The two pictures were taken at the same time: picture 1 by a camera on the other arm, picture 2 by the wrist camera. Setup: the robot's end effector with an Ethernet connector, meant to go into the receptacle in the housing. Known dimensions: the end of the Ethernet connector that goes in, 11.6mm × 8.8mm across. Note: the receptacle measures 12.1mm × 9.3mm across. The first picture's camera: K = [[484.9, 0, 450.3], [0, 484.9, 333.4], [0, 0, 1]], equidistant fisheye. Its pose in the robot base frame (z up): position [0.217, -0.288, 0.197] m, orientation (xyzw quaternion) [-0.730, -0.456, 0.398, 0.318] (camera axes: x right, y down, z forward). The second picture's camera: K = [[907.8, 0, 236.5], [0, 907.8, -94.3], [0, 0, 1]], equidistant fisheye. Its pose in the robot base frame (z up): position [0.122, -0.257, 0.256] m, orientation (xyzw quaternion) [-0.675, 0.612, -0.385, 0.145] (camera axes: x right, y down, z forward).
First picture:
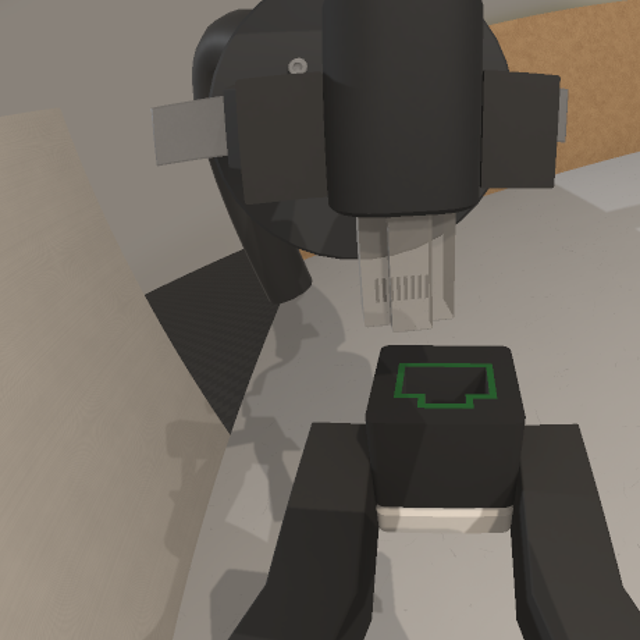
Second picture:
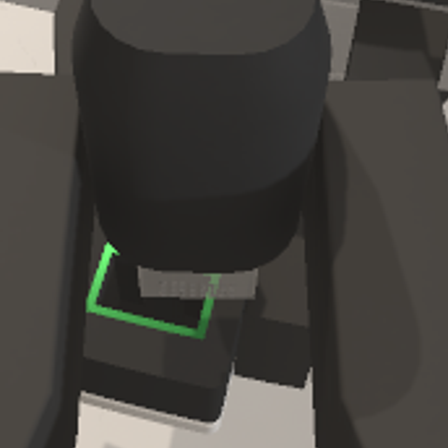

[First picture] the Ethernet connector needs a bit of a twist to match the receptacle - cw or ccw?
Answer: cw
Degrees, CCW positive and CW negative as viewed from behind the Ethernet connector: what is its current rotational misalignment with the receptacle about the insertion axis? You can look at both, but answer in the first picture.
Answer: 13.1°
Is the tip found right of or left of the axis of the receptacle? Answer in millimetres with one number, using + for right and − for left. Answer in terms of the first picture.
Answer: -5
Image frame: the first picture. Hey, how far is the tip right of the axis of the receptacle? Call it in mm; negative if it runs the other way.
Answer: -5
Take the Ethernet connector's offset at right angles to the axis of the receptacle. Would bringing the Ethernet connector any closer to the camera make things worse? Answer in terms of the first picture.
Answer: No
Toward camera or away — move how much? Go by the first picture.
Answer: 1 mm toward the camera.
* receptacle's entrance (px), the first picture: (445, 380)
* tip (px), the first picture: (406, 313)
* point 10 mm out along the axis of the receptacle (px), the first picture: (446, 317)
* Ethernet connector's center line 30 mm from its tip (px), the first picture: (402, 81)
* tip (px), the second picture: (197, 270)
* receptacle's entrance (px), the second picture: (153, 290)
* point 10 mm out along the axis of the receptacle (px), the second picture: (150, 255)
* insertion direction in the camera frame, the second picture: [-0.04, 0.73, 0.68]
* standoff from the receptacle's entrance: 10 mm
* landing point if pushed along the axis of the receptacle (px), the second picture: (197, 306)
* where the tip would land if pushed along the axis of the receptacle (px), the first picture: (408, 377)
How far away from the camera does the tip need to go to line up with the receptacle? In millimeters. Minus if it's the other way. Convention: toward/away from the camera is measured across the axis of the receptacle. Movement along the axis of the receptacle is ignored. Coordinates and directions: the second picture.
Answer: +2
